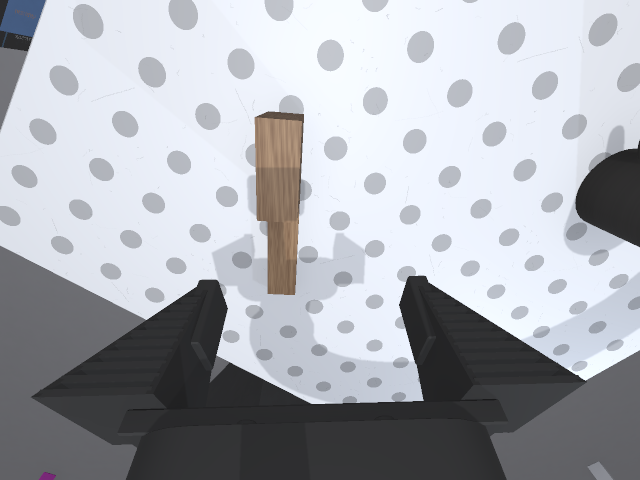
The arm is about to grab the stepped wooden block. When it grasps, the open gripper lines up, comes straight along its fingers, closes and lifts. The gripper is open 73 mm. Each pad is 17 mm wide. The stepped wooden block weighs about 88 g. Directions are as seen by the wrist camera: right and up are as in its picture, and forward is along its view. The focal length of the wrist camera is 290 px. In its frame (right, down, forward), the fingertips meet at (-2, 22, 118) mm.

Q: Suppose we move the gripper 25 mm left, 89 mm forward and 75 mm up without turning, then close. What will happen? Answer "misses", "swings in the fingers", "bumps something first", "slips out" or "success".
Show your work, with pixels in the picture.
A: Open fingertips: (229, 165) and (331, 164)
Their height above the table: 40 mm
Way in: clear.
The fingers overlap it by 27 mm from their tips.
Width at the pads: 29 mm
Once gripped, the pads press on it head-on.
Weight: about 88 g
Center of mass: (282, 184)
The pads can hold that.
Answer: success

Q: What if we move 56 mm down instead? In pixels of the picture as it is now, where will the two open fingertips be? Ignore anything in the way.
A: (223, 433) and (402, 427)

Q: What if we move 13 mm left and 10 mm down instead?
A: (189, 319) and (370, 315)

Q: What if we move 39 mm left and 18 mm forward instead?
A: (154, 287) and (310, 284)

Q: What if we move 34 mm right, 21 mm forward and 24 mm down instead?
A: (308, 337) and (460, 334)
